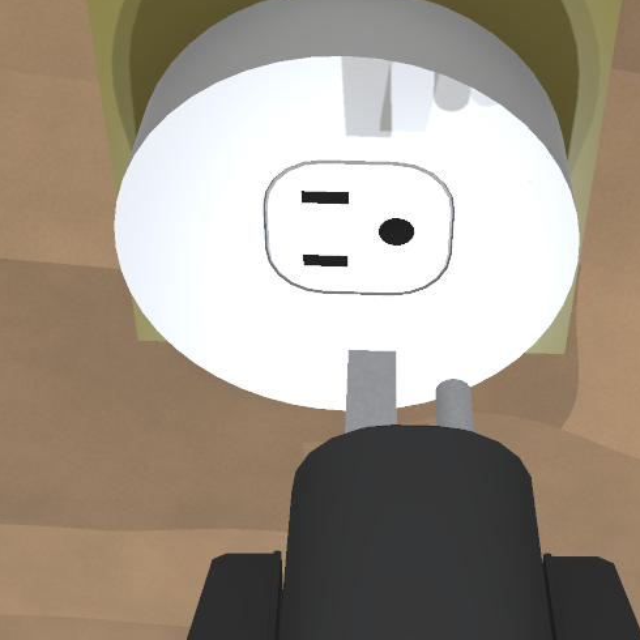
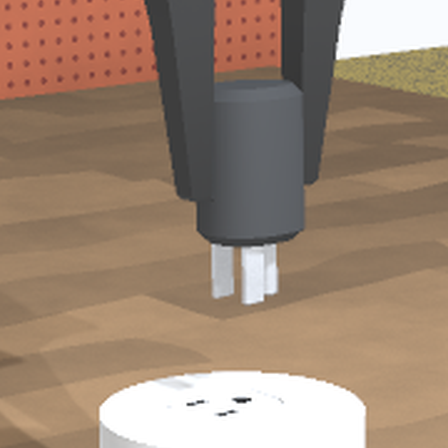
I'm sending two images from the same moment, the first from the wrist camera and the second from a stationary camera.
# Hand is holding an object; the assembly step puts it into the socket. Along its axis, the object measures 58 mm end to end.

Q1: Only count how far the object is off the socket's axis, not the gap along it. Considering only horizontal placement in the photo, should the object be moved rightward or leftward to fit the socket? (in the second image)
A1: It should be moved leftward.
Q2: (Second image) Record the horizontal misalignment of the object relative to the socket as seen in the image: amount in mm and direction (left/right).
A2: 8 mm right
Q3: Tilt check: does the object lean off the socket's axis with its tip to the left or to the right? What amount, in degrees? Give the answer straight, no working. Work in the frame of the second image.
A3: right, 1°
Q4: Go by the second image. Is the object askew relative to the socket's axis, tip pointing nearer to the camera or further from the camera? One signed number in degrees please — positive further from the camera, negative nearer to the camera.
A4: -2
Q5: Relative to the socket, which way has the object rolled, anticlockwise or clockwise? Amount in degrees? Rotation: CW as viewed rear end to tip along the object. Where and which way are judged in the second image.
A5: 0°
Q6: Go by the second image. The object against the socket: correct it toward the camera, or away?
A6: toward the camera
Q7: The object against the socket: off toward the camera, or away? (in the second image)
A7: away
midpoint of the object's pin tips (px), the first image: (409, 387)
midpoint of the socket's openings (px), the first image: (358, 230)
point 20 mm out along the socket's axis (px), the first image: (353, 322)
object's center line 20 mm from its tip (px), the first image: (411, 507)
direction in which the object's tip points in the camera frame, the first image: [0.03, -0.57, 0.82]
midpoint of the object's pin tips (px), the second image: (252, 296)
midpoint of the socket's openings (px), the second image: (225, 404)
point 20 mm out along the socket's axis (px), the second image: (224, 334)
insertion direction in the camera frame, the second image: [0.02, 0.96, 0.28]
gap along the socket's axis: 30 mm
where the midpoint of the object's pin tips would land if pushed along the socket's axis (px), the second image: (253, 400)
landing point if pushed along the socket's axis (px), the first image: (409, 244)
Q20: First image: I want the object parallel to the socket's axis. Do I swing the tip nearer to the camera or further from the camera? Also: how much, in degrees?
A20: nearer, 2°
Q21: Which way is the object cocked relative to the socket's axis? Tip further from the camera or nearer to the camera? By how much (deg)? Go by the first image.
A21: further, 2°
